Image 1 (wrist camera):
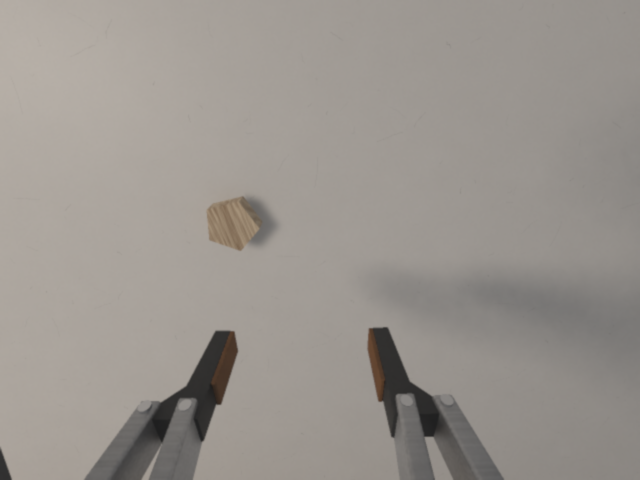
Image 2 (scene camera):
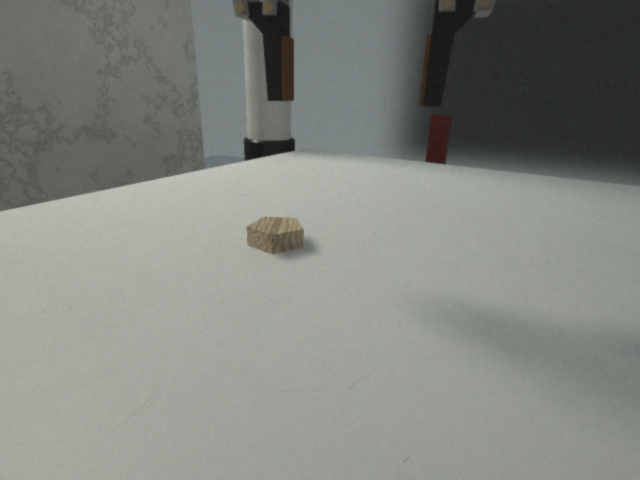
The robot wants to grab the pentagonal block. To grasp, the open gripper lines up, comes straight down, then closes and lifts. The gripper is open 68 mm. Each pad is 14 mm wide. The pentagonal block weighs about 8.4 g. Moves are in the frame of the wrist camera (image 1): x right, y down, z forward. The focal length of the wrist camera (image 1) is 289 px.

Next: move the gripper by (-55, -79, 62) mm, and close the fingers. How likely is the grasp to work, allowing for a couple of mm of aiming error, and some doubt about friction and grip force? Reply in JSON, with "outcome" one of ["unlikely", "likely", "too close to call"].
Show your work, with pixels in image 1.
Open fingertips: (186, 203) and (279, 202)
Their height above the table: 6 mm
Way in: clear.
The fingers overlap it by 8 mm from their tips.
Width at the pads: 29 mm
Once gripped, the pads press on it about 20° from head-on.
Weight: about 8.4 g
Center of mass: (233, 223), 14 mm horizontally from the middle of where it's gripped
The pads can hold that.
Answer: {"outcome": "likely"}
